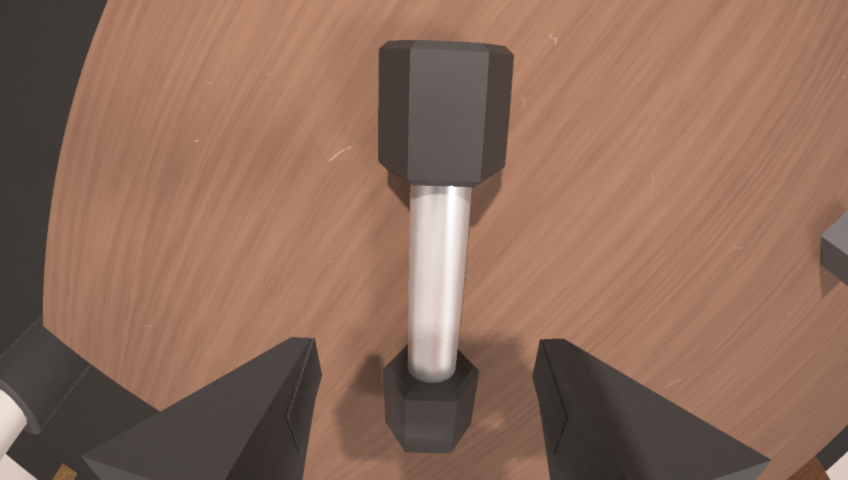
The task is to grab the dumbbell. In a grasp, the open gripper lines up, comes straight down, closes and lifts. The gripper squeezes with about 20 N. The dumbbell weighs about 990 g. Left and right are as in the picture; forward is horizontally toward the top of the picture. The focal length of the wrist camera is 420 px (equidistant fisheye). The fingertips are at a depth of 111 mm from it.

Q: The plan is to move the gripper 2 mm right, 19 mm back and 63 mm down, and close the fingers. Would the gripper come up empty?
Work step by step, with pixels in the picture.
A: Open fingertips: [362, 290] and [503, 291]
Their height above the table: 29 mm
Way in: clear.
The fingers overlap it by 4 mm from their tips.
They meet a corner or a slope.
That's too steep for friction to hold.
Answer: Yes.
